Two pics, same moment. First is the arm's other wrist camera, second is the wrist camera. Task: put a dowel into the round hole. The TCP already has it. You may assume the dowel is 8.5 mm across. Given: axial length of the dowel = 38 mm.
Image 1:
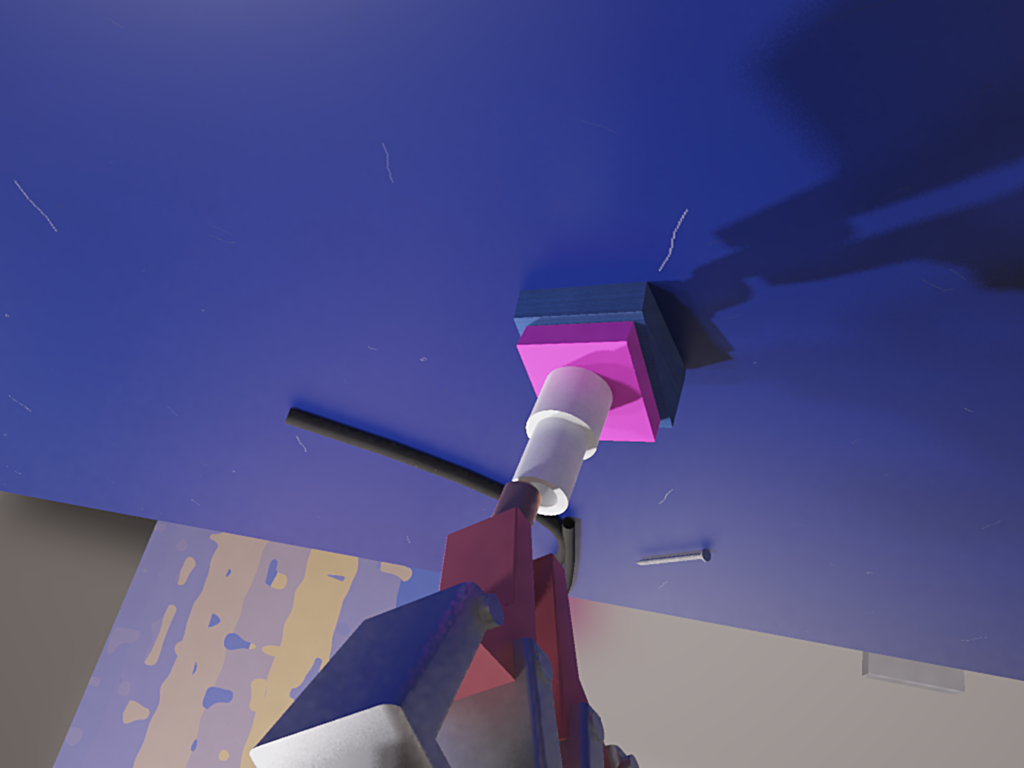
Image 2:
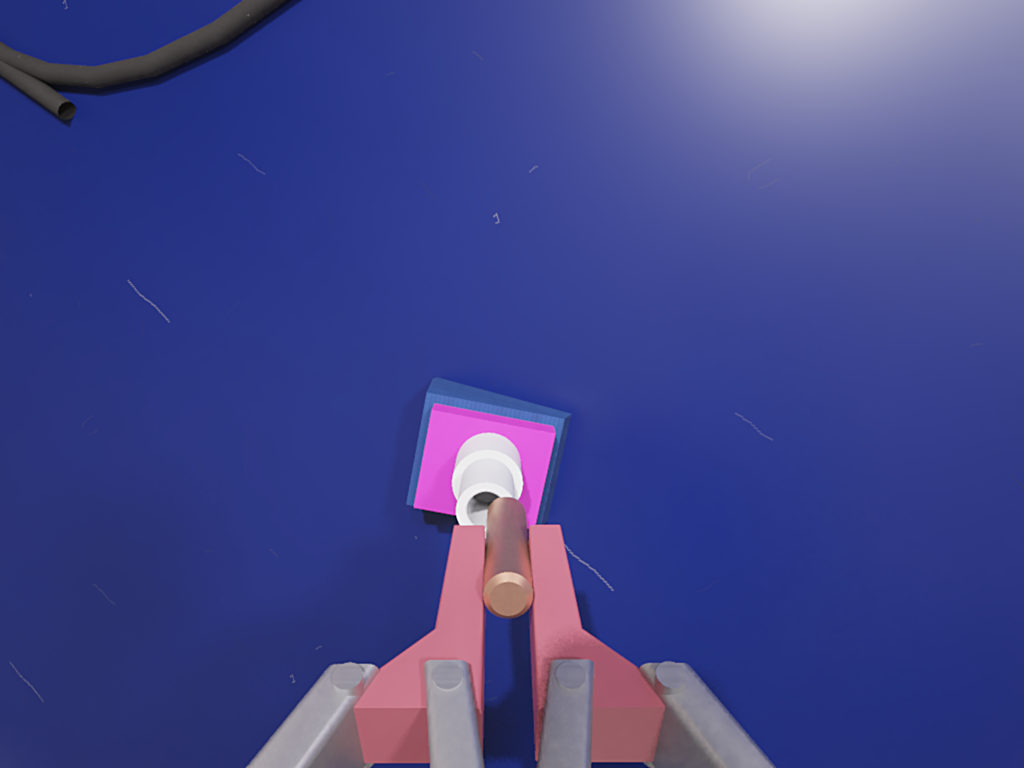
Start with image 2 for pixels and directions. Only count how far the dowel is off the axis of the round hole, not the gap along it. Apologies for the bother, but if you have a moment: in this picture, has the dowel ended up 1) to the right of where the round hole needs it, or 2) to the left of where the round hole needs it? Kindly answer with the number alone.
1
